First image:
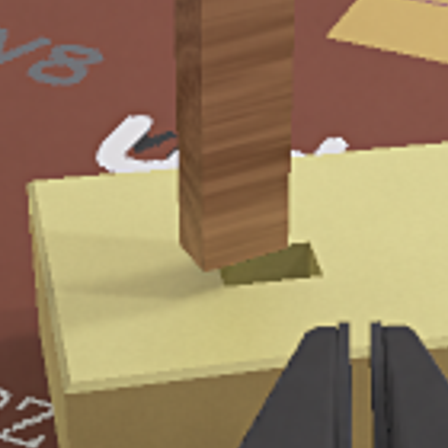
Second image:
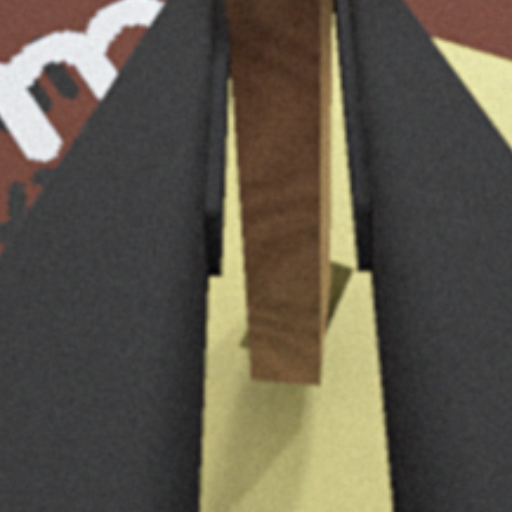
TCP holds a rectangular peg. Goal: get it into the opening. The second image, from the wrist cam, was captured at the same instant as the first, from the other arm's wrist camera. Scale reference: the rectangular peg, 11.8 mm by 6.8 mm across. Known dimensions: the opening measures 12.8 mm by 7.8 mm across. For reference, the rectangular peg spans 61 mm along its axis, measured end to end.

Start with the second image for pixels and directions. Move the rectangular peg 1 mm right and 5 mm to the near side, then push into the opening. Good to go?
No. That move goes the wrong way. Twist the rectangular peg 17 degrees clockwise, as seen from its upper end. Shift the rectangular peg 1 mm right and 5 mm to the far side. Then slide it straight in.
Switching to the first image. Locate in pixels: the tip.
[234, 247]
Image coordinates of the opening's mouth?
[268, 264]
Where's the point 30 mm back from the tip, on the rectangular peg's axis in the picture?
[234, 32]
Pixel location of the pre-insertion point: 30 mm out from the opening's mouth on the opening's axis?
[271, 54]
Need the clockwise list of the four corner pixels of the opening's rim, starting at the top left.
[213, 252], [309, 242], [323, 276], [224, 287]
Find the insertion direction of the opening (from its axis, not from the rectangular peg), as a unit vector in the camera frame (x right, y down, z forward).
[-0.06, 0.80, 0.59]
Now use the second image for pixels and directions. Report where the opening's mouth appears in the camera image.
[297, 306]
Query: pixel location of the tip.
[291, 329]
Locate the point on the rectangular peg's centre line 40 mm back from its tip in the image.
[285, 82]
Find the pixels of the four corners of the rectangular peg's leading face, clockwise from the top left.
[264, 274], [330, 280], [320, 387], [250, 381]
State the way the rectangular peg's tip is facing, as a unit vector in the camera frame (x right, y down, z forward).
[0.00, 0.68, 0.73]
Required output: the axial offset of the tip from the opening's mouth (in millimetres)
4 mm
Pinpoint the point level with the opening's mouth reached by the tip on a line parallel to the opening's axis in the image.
[292, 349]
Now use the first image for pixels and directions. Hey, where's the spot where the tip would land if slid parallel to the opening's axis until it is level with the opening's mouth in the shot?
[233, 274]
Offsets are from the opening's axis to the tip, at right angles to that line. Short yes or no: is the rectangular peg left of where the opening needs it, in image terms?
Yes
